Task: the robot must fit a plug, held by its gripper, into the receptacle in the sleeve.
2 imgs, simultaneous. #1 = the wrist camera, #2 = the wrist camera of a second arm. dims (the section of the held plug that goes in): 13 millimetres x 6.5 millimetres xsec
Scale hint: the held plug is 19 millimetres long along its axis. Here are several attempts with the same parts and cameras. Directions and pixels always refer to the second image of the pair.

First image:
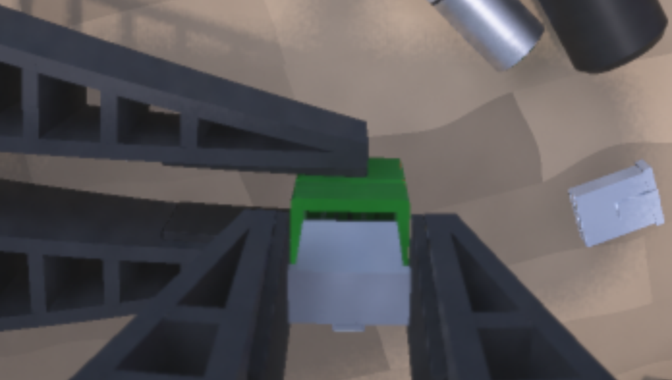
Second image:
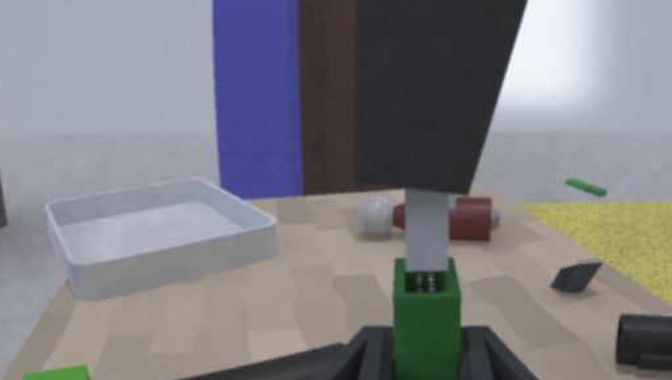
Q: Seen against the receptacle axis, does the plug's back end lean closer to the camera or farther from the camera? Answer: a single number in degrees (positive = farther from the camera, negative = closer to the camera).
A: 0
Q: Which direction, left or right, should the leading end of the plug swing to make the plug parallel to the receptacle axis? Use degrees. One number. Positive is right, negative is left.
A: 0
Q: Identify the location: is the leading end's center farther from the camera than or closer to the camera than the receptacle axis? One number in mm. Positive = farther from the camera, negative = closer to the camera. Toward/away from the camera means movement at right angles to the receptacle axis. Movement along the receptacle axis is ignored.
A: 0.0
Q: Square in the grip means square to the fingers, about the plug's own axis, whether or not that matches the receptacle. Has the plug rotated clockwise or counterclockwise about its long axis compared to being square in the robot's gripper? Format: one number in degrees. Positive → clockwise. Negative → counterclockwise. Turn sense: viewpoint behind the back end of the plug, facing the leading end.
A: 0
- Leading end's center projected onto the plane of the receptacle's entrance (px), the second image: (425, 275)
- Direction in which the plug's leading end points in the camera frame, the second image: [0.00, 0.98, 0.20]
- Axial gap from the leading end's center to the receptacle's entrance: 3.4 mm

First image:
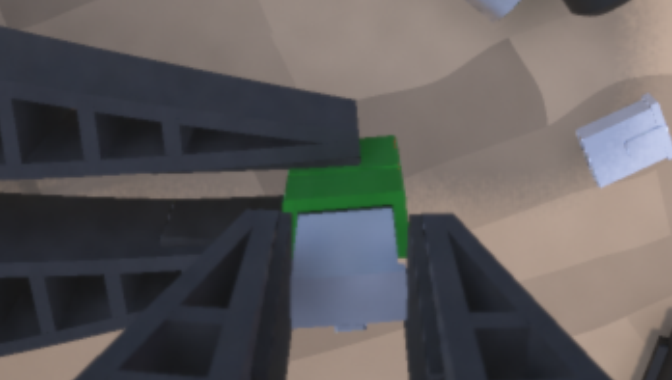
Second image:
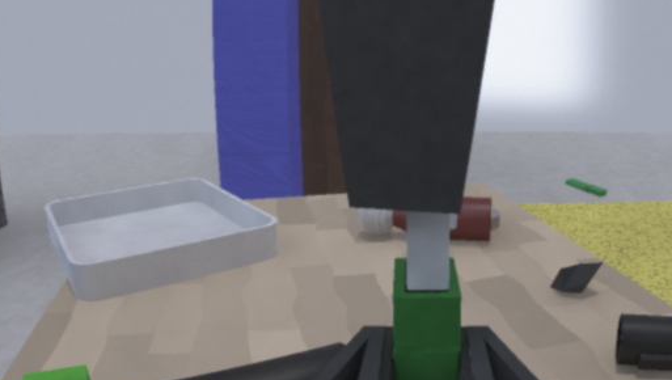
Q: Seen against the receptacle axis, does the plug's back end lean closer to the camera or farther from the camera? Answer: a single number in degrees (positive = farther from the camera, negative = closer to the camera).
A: 0
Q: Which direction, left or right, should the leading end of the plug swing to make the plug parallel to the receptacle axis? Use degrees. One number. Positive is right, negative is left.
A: 0
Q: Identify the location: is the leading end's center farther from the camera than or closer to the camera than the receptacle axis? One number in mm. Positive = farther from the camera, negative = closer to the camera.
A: 0.0
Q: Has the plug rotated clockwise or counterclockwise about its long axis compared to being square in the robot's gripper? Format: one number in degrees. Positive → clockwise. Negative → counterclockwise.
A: -6
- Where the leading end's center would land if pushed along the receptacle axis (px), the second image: (426, 275)
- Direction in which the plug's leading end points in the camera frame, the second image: [0.00, 0.98, 0.20]
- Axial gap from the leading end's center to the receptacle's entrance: 0.2 mm

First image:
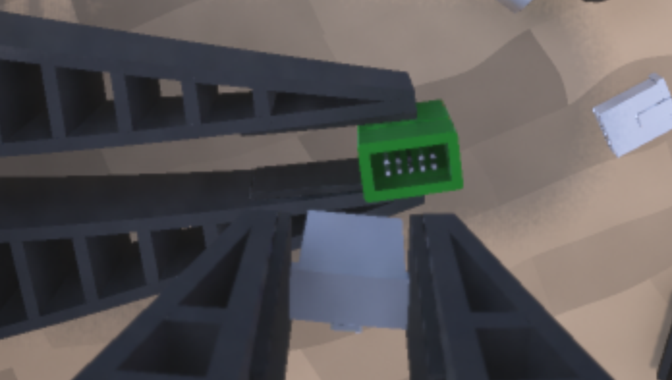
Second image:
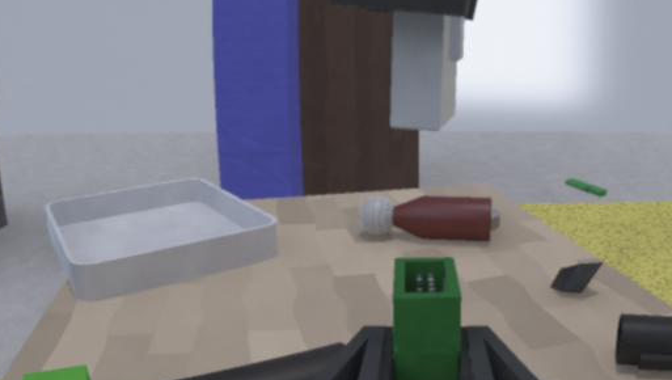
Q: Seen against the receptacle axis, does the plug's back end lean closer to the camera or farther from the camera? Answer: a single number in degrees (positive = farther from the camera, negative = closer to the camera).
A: -2
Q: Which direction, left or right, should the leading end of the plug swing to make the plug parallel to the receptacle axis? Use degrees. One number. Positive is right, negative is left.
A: +2
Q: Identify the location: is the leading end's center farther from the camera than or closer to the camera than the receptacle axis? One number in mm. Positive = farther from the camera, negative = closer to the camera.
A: -9.9
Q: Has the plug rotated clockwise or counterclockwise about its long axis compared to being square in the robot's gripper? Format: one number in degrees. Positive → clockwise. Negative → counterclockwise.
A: +4
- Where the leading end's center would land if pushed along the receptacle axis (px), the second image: (425, 301)
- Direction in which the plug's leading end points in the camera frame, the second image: [-0.03, 0.97, 0.23]
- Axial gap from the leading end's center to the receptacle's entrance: 27.2 mm

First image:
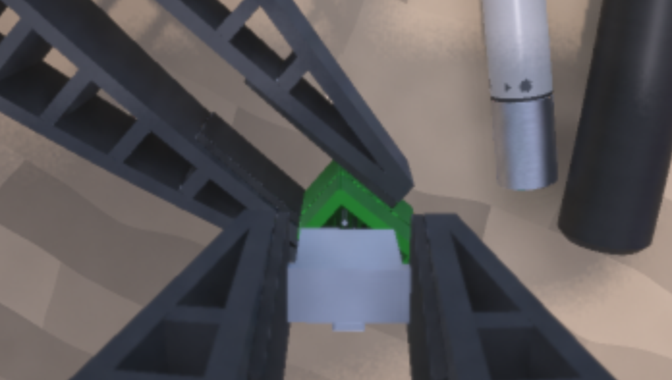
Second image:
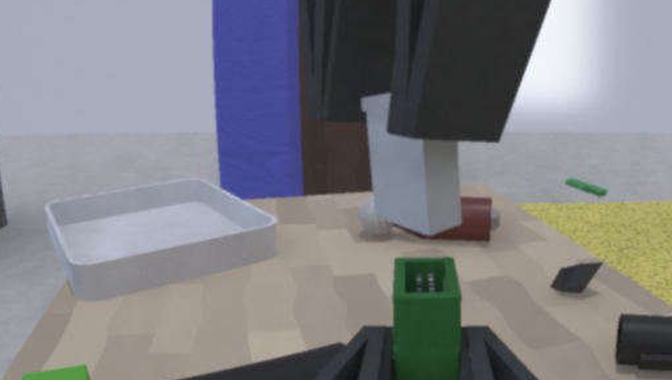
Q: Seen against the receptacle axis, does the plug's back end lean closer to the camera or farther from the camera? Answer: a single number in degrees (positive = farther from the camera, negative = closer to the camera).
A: -2
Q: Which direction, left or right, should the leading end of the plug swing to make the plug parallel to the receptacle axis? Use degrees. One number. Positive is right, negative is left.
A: -4
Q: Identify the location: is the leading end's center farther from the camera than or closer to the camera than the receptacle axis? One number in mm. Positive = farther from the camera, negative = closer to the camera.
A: -3.9
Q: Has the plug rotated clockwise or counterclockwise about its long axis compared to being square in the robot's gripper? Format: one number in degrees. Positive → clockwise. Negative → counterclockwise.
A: 0
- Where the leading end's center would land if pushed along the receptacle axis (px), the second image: (417, 285)
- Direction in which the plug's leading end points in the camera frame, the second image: [0.06, 0.97, 0.23]
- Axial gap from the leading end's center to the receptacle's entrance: 10.8 mm

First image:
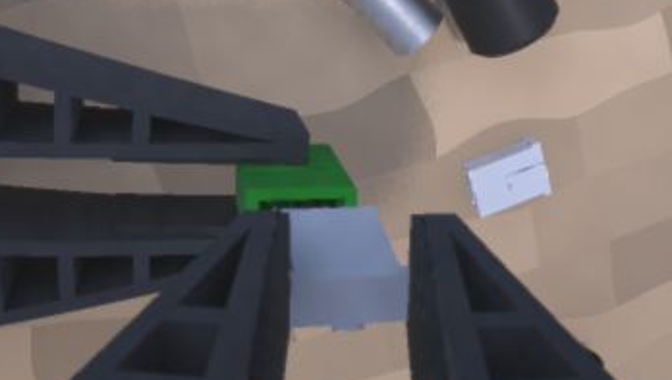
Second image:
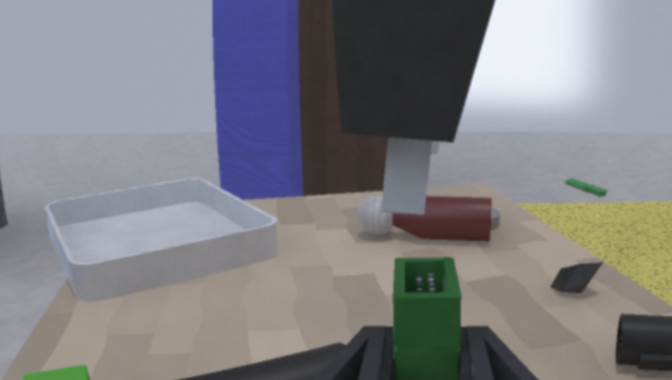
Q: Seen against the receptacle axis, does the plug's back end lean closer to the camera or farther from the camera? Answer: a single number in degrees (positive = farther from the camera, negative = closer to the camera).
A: -1
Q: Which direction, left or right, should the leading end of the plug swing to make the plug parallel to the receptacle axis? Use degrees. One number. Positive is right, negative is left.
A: +6
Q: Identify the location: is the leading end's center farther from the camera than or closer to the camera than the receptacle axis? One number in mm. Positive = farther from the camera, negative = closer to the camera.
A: +1.6
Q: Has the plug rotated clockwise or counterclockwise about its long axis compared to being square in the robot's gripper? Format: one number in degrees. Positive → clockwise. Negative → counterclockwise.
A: +1
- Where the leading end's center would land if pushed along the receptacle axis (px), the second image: (403, 272)
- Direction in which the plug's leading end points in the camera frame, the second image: [-0.11, 0.97, 0.22]
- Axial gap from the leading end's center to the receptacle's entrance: 12.4 mm

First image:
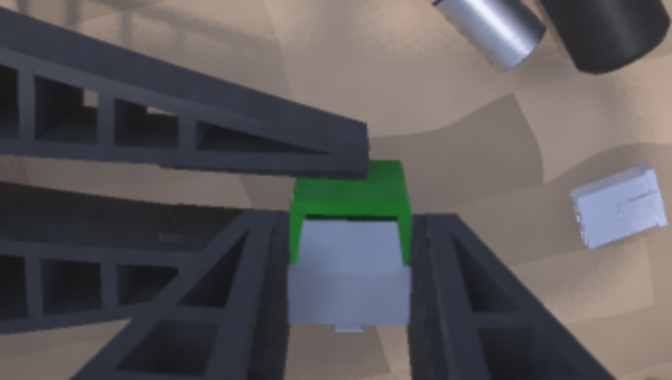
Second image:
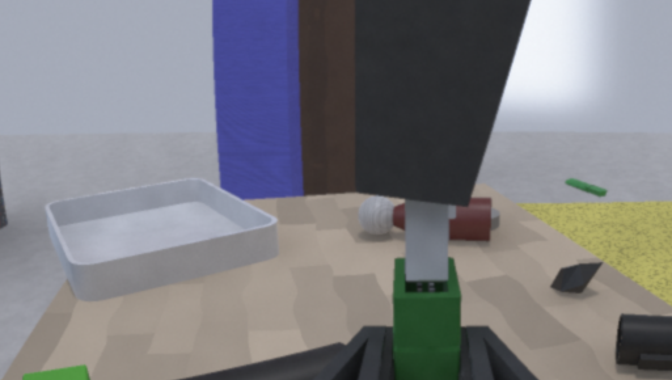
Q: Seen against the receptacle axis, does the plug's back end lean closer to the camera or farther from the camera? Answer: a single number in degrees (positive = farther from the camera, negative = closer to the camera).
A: 0
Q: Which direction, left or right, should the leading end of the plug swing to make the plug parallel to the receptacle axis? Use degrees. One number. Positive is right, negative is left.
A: 0
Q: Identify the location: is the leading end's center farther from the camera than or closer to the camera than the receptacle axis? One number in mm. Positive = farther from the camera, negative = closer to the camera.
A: 0.0
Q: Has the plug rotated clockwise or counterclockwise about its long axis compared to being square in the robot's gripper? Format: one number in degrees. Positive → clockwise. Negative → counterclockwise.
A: 0
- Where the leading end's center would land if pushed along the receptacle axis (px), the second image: (425, 275)
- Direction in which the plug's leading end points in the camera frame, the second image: [0.00, 0.98, 0.20]
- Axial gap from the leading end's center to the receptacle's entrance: 1.8 mm
